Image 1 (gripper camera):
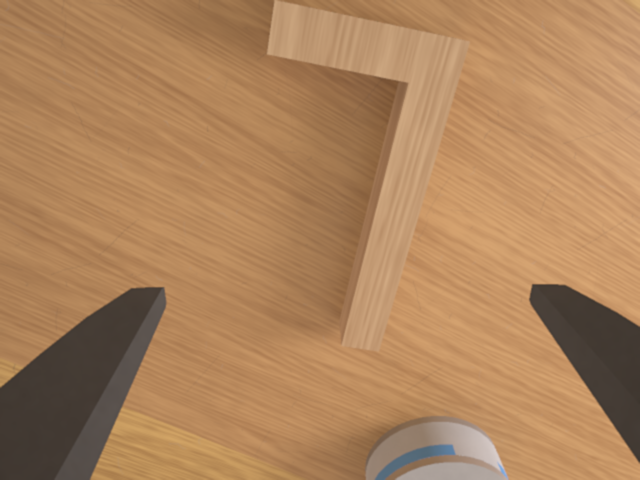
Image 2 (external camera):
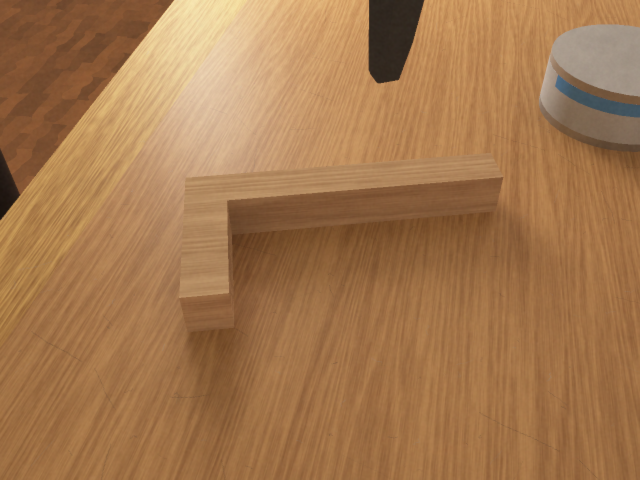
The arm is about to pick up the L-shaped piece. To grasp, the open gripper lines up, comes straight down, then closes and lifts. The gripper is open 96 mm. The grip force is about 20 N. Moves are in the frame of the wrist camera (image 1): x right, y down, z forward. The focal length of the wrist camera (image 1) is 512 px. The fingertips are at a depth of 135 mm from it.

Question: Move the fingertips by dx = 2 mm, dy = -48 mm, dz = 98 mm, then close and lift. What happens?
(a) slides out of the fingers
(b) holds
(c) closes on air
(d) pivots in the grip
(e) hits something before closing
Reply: b

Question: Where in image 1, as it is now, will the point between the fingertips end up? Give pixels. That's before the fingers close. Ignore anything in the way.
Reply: [341, 164]

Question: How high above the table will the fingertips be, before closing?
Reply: 13 mm

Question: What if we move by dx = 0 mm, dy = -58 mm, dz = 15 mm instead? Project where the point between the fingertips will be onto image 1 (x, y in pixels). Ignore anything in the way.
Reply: [345, 89]

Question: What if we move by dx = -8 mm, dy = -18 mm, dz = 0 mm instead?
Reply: [319, 226]

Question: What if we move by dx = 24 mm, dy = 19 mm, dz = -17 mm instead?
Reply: [458, 384]
